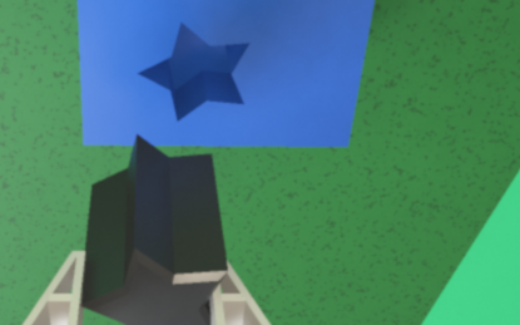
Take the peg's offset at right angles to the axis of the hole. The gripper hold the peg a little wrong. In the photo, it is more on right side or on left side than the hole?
Left side

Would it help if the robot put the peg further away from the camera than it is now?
No

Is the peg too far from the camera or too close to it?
Too far from the camera, by 15.7 mm.
